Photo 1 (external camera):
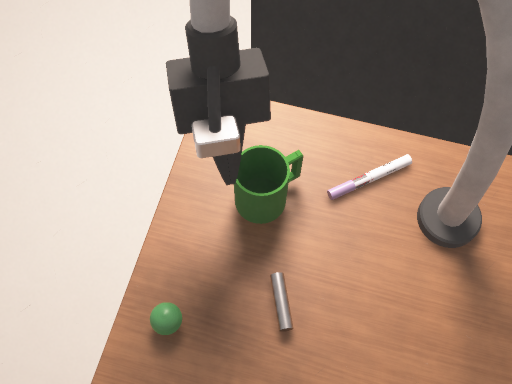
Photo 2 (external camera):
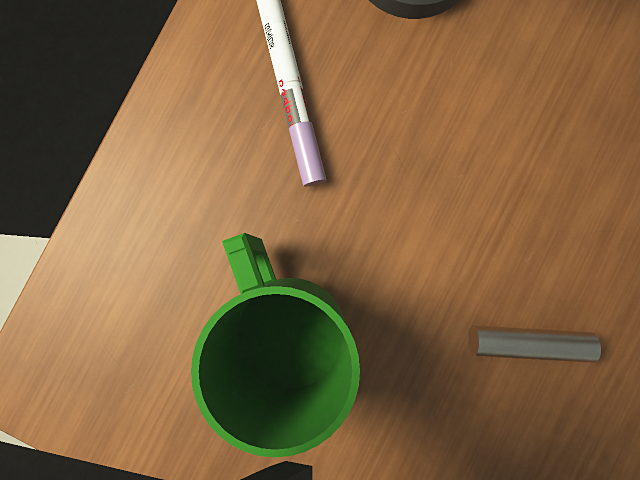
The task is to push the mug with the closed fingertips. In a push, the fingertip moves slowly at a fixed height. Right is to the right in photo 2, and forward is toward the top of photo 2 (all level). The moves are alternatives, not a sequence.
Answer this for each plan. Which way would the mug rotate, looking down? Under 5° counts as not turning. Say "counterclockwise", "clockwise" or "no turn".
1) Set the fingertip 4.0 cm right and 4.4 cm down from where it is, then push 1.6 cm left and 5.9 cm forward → counterclockwise
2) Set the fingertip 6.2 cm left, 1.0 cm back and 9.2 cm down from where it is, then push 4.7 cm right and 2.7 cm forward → counterclockwise
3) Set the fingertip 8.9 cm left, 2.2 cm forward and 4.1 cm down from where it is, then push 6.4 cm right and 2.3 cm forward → no turn
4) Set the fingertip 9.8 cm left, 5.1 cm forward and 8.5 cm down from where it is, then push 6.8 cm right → no turn
